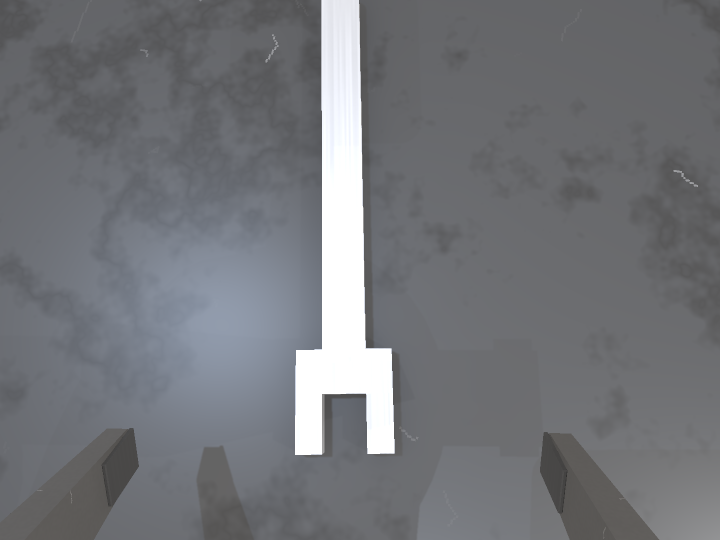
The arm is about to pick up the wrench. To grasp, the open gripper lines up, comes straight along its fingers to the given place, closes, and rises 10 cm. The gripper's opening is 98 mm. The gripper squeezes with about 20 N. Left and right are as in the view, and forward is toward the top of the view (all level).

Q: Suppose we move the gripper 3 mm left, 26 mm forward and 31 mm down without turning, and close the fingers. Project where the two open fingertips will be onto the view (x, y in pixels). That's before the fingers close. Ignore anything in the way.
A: (178, 350) and (496, 352)

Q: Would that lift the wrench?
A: Yes.

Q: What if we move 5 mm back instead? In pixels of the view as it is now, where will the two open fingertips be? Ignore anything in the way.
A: (134, 469) and (542, 474)

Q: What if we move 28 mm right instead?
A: (251, 447) and (662, 451)

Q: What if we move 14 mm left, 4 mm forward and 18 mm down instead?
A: (114, 426) and (468, 430)

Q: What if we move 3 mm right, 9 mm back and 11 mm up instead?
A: (122, 494) and (571, 500)

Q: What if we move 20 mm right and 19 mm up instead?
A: (193, 454) and (668, 459)
